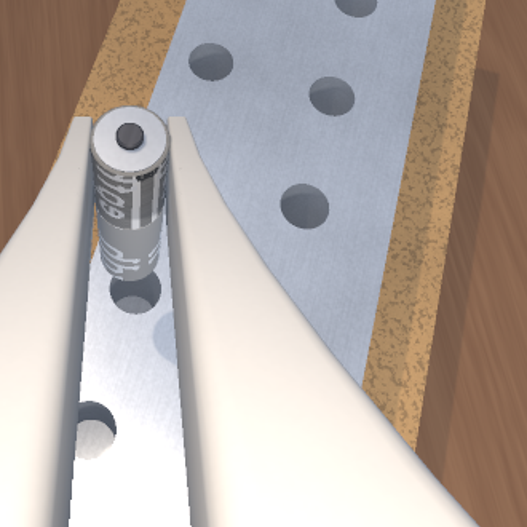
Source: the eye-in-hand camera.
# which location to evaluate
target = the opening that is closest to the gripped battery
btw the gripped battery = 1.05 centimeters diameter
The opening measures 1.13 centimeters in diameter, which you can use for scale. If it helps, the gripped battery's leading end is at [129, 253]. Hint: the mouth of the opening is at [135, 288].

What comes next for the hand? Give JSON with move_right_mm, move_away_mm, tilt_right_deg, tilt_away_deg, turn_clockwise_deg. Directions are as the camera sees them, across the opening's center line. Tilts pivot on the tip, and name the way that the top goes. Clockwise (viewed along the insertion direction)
{"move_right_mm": 1.7, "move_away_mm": 4.2, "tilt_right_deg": 1, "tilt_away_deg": 0, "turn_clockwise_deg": 0}

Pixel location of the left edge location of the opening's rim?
[109, 286]

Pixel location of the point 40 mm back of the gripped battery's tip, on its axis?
[129, 152]

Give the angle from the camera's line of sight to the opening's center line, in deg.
17°

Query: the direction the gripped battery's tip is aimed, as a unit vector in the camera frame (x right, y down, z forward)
[0.00, 0.45, 0.89]

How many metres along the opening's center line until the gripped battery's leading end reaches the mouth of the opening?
0.0342 m

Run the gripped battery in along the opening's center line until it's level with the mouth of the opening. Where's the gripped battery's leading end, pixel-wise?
[126, 307]
